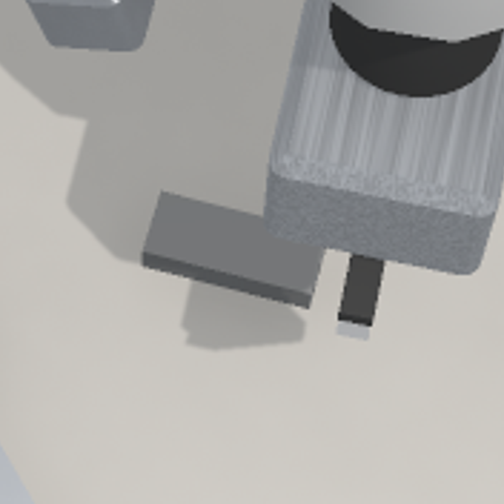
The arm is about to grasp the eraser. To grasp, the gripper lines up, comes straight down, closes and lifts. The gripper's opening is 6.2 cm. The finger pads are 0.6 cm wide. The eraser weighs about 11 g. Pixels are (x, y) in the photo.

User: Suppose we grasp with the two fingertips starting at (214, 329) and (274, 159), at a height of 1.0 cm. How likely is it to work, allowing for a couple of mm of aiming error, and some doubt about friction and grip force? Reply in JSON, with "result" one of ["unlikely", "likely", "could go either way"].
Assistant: {"result": "could go either way"}
